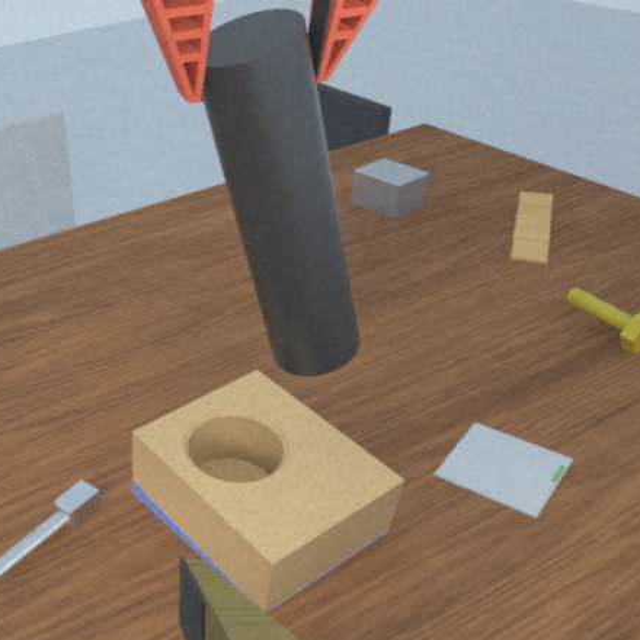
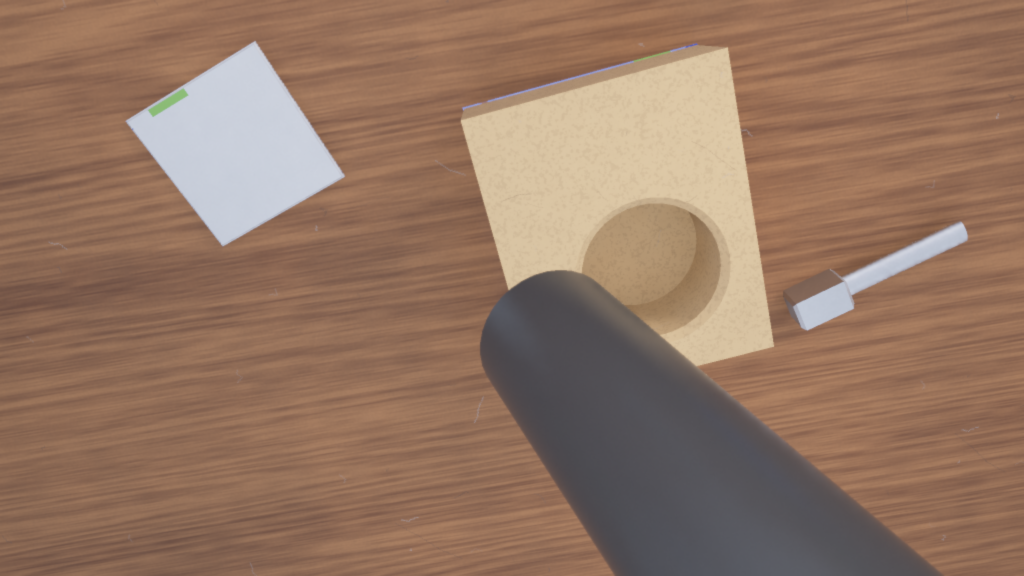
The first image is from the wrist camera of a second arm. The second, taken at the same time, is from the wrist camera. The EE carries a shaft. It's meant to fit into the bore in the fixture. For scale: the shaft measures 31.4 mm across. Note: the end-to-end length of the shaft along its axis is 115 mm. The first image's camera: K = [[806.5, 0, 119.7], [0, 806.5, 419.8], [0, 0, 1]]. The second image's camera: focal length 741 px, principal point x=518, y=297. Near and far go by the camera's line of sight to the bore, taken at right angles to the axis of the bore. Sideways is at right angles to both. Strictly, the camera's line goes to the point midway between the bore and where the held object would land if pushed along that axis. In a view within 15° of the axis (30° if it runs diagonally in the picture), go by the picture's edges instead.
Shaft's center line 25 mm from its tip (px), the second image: x=601, y=396
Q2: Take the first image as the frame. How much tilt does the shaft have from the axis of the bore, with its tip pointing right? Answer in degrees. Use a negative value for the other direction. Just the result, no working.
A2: 16.9
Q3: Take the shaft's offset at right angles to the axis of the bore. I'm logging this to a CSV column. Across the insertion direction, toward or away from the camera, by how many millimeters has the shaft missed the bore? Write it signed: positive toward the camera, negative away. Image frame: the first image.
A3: -18.2
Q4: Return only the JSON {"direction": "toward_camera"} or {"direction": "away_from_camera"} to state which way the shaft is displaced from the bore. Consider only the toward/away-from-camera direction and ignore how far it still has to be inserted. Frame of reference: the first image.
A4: {"direction": "away_from_camera"}
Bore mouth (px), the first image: x=235, y=444
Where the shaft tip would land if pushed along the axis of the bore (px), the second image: x=538, y=281
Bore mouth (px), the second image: x=653, y=274
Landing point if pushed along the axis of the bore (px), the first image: x=301, y=422
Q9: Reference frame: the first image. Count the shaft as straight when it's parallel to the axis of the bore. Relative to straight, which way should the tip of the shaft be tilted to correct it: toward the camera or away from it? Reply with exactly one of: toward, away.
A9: toward
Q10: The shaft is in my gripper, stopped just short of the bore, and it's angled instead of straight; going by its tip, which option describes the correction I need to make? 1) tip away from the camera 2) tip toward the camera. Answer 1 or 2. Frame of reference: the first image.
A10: 2
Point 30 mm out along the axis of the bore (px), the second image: x=681, y=315
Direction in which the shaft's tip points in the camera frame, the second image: [-0.34, -0.38, 0.86]
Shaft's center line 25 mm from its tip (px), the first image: x=304, y=293
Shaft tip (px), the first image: x=315, y=346
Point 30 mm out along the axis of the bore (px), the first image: x=242, y=384
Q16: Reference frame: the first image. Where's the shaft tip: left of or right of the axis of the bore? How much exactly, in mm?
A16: 24.0 mm right
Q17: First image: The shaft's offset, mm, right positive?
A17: 24.0 mm
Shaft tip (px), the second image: x=550, y=338
